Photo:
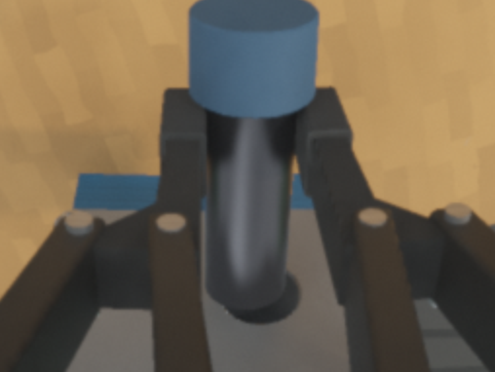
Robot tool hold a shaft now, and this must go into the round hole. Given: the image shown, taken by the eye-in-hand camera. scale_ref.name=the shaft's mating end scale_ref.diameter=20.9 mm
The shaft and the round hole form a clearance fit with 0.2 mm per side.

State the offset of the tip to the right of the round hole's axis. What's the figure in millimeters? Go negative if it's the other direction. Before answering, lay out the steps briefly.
Tip at (244, 283), round hole at (259, 292)
Gap along the axis ≈ 5.6 mm
Pushed straight in, it lands at (243, 297)
Its miss has a component of 15.5 px to the left
Scale that way ≈ 3.78 px/mm
Offset = 15.5 / 3.78 = 4.1 mm
Answer: -4.1
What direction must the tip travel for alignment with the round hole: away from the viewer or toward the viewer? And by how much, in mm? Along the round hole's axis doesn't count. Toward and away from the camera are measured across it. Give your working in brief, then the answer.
Tip at (244, 283), round hole at (259, 292)
Gap along the axis ≈ 5.6 mm
Pushed straight in, it lands at (243, 297)
Its miss has a component of 5.5 px toward the viewer
Scale that way ≈ 2.79 px/mm
Offset = 5.5 / 2.79 = 2.0 mm
Answer: away, 2.0 mm
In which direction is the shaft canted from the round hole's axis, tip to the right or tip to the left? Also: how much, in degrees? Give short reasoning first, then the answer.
Tip at (244, 283)
50 mm back along its center line: (251, 118)
If it were straight, that would be at (253, 136)
The difference has a component of 3.8 px to the left
At about 4.46 px/mm, that's 3.8 / 4.46 = 0.9 mm
Its tail end leans asin(0.9 / 50) = 1° that way, so its tip points to the right
Answer: right, 1°
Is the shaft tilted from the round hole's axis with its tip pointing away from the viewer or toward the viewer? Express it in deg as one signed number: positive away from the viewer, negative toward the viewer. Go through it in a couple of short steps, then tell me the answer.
If it were straight, the shaft would be seen about 41° from end-on
It's seen about 49° from end-on
Its tail end leans 49 - 41 = 8° away from the viewer, so its tip points toward the viewer
Answer: -8
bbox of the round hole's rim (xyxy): [219, 264, 299, 322]
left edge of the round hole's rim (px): (219, 289)
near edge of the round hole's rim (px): (257, 322)
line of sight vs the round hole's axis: 40°
